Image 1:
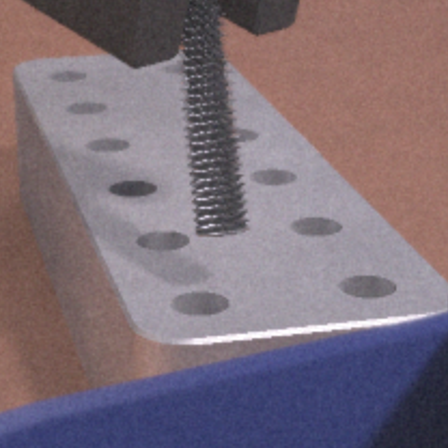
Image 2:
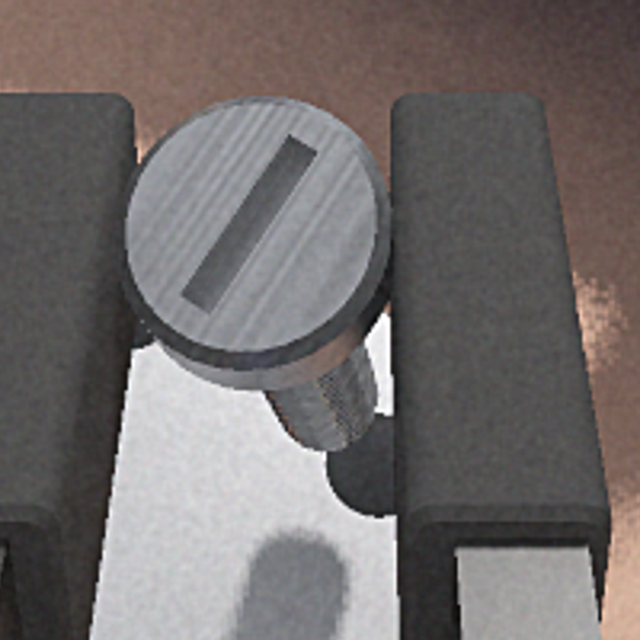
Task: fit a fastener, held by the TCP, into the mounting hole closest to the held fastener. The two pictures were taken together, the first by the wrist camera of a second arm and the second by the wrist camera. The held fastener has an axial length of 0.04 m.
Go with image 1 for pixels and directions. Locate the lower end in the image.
(222, 232)

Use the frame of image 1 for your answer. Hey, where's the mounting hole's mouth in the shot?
(200, 303)

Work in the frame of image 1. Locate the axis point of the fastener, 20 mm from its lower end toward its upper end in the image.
(207, 89)

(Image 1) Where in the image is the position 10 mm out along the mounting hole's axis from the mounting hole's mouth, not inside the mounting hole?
(199, 237)

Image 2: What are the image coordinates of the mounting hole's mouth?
(378, 464)

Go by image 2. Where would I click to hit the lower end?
(326, 398)

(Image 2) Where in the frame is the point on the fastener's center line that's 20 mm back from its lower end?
(295, 325)

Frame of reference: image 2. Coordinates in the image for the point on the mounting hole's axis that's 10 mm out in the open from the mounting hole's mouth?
(380, 405)

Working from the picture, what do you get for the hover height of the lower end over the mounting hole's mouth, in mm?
9.7

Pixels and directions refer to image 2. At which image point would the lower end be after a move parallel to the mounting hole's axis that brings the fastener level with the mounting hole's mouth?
(327, 455)

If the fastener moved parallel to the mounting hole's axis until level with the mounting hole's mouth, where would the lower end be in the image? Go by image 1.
(222, 296)

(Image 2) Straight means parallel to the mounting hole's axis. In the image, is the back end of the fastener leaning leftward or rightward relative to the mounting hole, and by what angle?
Leftward, 5°

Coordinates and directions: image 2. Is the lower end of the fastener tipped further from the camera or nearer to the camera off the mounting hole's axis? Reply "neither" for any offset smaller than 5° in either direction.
further

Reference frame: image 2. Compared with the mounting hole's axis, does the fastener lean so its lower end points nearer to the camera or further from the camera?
further

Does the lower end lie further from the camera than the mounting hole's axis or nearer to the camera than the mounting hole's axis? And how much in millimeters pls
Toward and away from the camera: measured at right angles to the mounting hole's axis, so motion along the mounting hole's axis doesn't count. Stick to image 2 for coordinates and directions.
0.6 mm further

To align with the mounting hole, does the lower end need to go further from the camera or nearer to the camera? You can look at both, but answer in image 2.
nearer

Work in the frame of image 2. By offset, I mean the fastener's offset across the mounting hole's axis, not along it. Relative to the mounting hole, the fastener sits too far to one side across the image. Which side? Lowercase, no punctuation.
left

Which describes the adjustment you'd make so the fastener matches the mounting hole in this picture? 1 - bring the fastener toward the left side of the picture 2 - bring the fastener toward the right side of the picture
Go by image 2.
2

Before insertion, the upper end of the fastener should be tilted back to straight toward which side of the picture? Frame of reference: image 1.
Right

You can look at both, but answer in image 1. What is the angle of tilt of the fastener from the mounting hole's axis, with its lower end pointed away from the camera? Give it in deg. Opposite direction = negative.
-13

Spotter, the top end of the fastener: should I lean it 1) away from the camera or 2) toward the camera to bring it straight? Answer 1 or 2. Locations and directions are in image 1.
2
